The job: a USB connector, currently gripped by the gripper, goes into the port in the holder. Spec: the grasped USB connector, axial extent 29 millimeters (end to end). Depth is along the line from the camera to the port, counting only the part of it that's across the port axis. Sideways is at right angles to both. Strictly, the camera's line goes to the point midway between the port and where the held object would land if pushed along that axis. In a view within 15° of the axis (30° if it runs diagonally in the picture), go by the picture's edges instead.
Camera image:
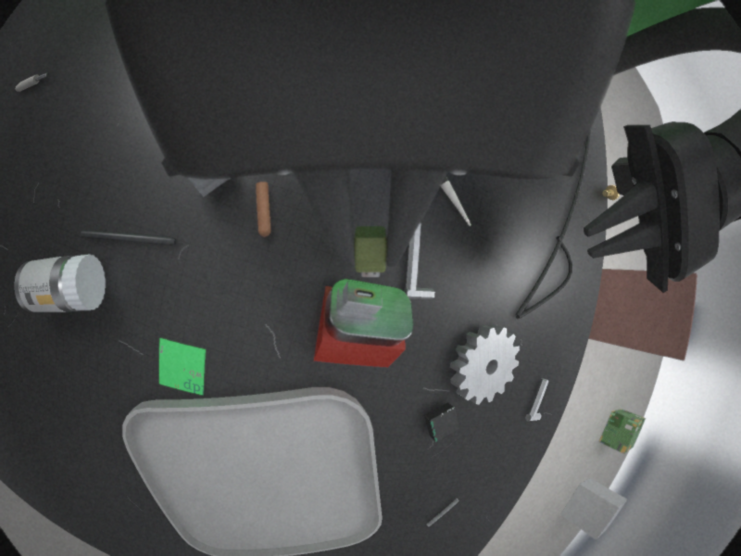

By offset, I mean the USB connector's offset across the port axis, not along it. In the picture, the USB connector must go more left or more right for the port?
More right
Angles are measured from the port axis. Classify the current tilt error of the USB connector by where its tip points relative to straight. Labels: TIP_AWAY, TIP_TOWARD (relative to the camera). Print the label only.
TIP_AWAY
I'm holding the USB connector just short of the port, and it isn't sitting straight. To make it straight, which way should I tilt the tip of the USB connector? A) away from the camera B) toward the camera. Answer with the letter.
B
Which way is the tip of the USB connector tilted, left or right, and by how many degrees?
Right, 18 degrees
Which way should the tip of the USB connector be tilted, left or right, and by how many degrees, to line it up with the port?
Left, 18 degrees
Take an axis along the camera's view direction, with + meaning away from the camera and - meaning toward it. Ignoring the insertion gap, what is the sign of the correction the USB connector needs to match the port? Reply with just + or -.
-
